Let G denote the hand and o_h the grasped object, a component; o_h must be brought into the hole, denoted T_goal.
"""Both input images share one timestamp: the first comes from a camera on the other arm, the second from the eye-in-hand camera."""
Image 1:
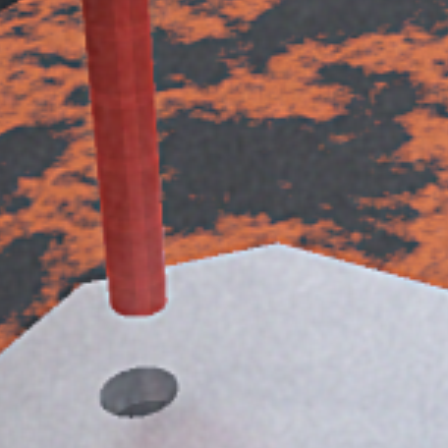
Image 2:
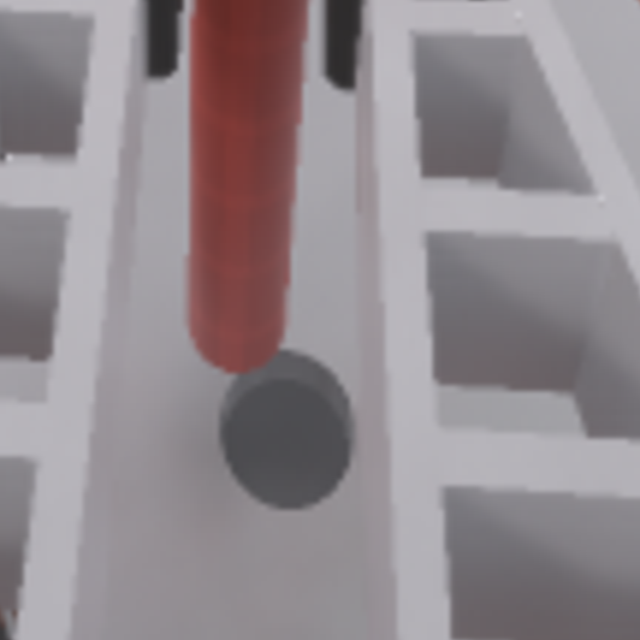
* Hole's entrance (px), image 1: [138, 391]
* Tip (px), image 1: [138, 301]
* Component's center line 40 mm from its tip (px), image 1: [121, 75]
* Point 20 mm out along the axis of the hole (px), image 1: [116, 294]
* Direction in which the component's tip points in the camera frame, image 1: [-0.05, 0.79, 0.61]
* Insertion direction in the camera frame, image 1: [0.06, 0.77, 0.64]
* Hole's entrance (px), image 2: [287, 427]
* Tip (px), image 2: [236, 319]
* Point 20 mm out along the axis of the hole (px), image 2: [293, 346]
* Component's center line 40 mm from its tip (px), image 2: [247, 58]
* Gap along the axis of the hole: 13.8 mm
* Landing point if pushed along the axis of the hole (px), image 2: [235, 374]
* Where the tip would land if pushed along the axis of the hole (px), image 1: [152, 366]
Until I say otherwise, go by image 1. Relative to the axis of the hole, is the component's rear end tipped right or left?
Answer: Right
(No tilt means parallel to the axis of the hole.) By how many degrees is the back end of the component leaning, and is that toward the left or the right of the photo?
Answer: 6.7°, toward the right.
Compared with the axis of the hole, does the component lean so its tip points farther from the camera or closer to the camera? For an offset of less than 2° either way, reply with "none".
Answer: none
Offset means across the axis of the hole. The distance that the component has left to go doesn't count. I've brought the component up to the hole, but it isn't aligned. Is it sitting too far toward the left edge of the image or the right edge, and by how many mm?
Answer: The right edge, 3.2 mm
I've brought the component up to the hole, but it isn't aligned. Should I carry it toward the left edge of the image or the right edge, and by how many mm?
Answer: The left edge, 3.2 mm
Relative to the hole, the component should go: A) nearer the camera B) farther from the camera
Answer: A
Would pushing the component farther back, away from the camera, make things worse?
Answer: Yes
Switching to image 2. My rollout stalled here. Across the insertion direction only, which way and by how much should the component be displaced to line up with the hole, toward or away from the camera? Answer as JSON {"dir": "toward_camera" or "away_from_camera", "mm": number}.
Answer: {"dir": "toward_camera", "mm": 4.0}
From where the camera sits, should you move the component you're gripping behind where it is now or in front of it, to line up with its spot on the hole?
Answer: In front
